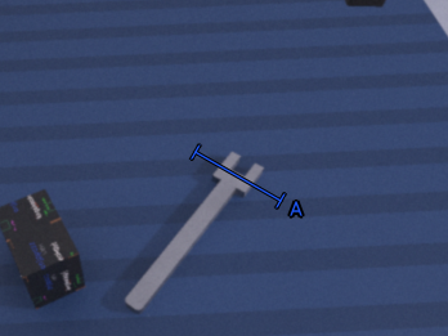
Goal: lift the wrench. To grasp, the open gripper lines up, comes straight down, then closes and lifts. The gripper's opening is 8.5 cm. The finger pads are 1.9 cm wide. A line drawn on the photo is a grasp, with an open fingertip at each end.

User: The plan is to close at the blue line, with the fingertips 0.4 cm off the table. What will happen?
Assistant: It's held firmly, and lifts cleanly.
